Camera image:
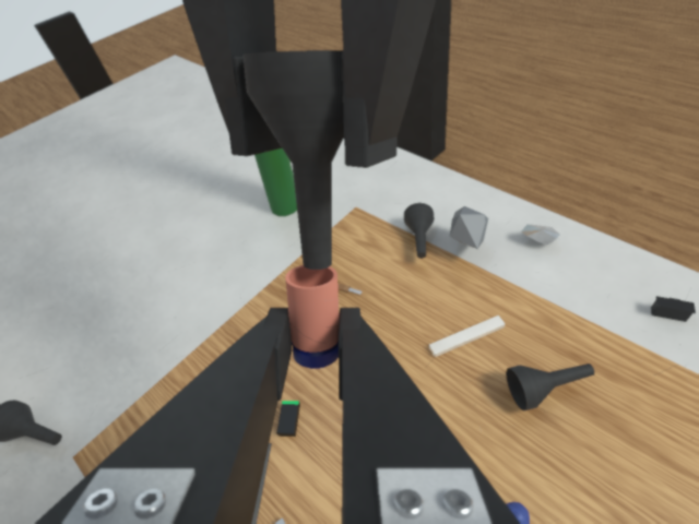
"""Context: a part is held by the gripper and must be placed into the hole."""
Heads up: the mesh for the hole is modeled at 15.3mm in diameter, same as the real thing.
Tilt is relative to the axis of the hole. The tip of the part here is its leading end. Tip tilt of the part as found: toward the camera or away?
As found, the tip is tilted 3° toward the camera.
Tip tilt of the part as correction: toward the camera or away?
As correction, the tip should be tilted 3° away from the camera.
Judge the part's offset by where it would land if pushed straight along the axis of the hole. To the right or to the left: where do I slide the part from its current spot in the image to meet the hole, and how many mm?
To the left, 2.4 mm
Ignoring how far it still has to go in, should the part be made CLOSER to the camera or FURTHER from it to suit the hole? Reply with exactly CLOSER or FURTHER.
CLOSER
